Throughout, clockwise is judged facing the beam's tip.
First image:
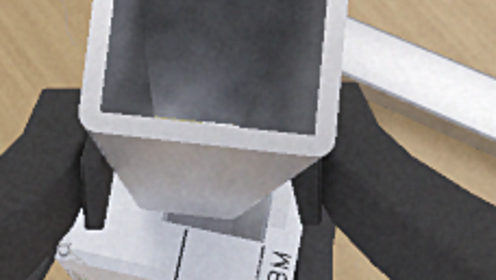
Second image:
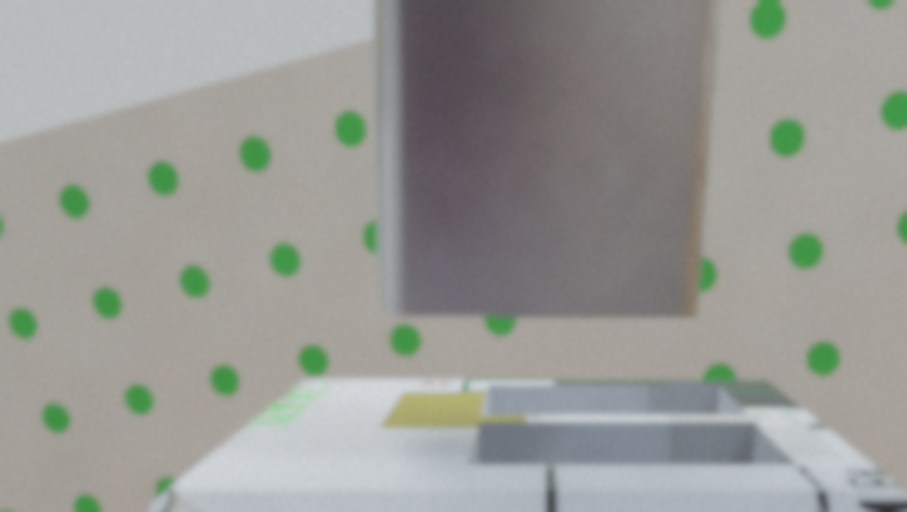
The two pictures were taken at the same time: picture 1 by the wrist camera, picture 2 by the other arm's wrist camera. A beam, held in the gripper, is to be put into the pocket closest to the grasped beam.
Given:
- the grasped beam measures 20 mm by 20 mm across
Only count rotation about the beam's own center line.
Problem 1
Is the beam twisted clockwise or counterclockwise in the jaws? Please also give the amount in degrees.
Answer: 8° counterclockwise
